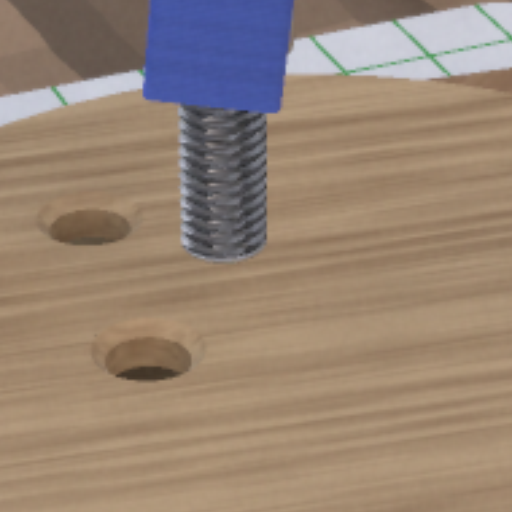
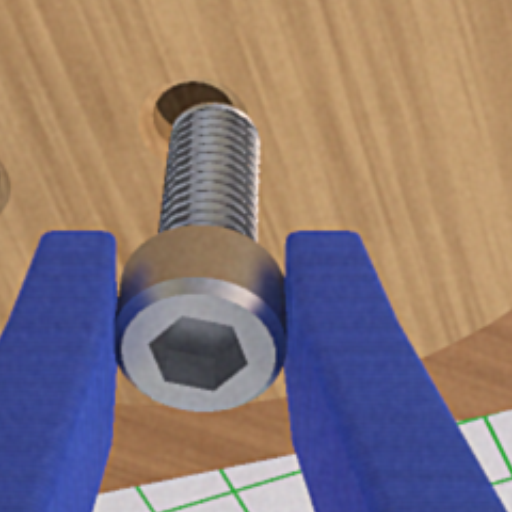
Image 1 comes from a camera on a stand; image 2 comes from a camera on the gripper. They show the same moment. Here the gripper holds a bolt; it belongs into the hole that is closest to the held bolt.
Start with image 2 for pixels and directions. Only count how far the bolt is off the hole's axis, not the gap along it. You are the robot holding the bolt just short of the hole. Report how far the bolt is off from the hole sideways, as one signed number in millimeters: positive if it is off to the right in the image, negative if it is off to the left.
+3.0 mm
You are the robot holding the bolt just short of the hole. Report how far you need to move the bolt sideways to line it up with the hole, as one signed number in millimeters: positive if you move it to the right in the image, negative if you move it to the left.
-3.0 mm
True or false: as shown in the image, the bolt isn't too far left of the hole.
True
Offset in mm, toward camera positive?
11.1 mm
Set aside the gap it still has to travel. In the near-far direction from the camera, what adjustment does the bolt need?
Move it farther from the camera.
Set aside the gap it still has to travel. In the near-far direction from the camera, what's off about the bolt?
It's too near the camera.
